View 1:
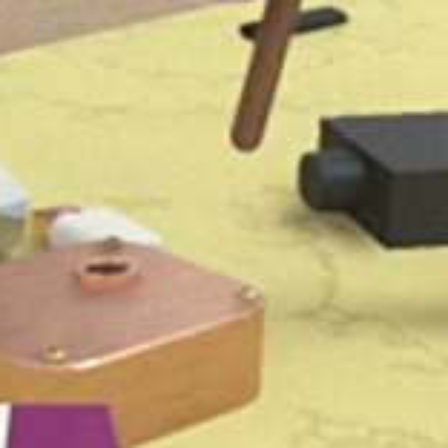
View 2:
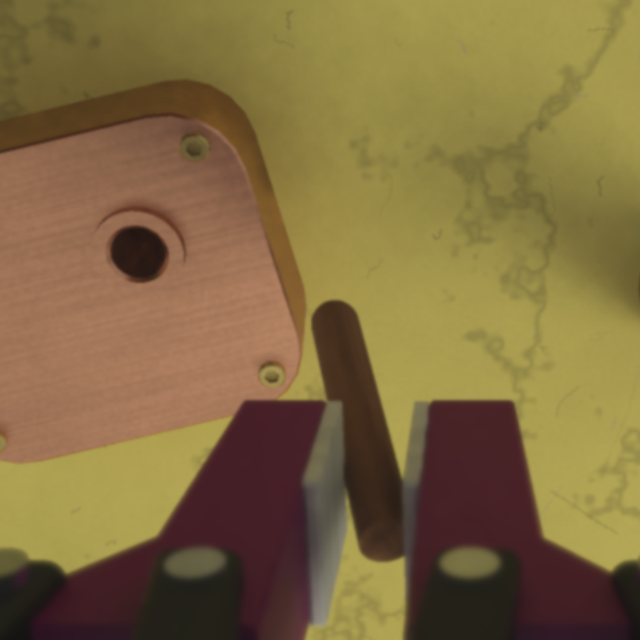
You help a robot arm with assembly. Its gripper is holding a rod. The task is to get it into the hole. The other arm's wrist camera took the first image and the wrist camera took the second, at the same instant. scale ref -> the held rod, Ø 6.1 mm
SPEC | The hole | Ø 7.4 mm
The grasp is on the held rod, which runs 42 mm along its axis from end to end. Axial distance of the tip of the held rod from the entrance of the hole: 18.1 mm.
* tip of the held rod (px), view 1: [241, 151]
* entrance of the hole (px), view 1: [106, 266]
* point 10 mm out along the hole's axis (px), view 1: [106, 212]
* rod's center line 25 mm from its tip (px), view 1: [279, 16]
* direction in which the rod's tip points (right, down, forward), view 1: [-0.21, 0.86, 0.47]
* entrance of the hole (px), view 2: [137, 254]
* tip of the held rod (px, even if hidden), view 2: [331, 310]
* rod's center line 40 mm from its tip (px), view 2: [384, 527]
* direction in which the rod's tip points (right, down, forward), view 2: [-0.23, -0.60, 0.77]
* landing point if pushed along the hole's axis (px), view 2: [334, 256]
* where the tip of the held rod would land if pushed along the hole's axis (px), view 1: [237, 246]
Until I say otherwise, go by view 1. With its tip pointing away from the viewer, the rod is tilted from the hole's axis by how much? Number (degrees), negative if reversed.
4
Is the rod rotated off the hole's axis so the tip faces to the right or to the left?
left
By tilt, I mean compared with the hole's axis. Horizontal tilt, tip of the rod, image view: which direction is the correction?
Right
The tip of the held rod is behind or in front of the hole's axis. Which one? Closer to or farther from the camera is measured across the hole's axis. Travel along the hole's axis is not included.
behind
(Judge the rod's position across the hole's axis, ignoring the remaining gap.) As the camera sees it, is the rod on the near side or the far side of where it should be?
the far side
